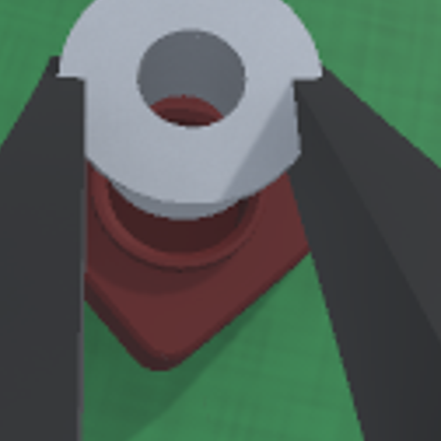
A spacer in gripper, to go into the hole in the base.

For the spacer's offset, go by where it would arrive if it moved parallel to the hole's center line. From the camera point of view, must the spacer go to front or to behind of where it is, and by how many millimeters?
To behind, 4.0 mm
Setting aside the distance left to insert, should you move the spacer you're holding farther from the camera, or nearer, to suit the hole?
Farther
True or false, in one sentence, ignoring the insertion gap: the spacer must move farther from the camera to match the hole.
True, it must move farther from the camera.
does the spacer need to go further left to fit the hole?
no
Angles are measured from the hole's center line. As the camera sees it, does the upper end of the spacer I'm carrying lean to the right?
No
